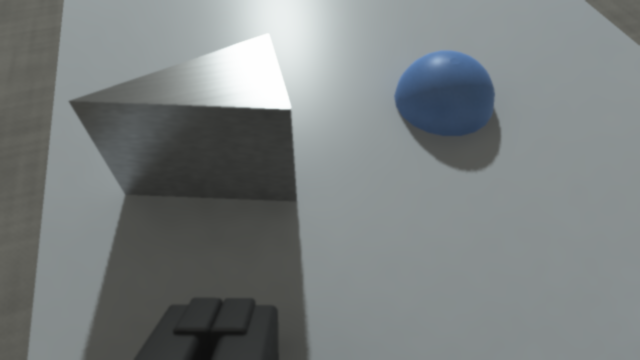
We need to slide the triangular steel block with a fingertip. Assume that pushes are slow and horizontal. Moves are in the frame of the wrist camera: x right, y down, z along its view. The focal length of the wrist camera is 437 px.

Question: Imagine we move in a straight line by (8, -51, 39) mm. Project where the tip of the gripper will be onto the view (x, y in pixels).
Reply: (273, 142)

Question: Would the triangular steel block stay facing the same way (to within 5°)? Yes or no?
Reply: No
